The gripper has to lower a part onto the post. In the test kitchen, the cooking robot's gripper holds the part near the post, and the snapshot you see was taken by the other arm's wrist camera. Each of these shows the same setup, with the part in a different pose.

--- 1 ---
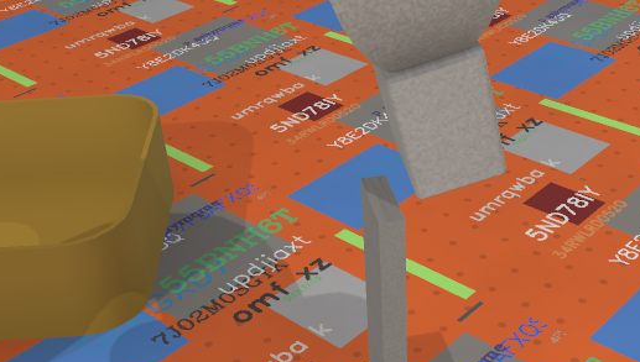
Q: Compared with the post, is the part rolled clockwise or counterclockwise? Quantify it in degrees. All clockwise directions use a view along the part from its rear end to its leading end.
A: Clockwise, 3°
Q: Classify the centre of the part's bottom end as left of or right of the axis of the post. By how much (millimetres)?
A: Right, 10 mm
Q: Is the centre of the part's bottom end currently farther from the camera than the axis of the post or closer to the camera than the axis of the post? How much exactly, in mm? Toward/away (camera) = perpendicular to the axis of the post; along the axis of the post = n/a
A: Farther, 6 mm
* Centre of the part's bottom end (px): (445, 149)
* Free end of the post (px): (382, 198)
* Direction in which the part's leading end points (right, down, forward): [0.26, 0.73, 0.63]

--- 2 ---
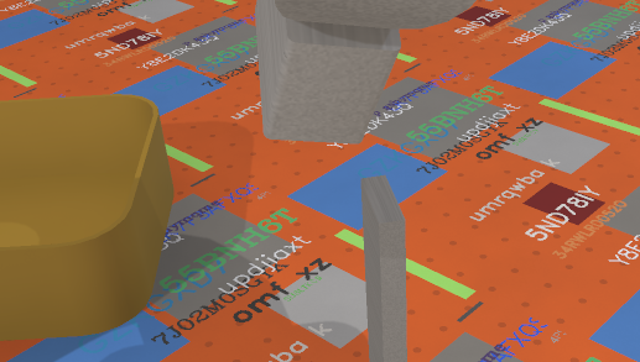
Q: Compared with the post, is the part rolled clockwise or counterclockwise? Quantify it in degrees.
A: Clockwise, 3°
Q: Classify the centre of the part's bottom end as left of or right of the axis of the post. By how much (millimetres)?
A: Left, 10 mm
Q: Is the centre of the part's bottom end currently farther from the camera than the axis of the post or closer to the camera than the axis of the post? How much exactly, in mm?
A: Closer, 1 mm
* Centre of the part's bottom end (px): (307, 74)
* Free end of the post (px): (382, 198)
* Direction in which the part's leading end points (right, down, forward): [-0.23, 0.43, 0.87]
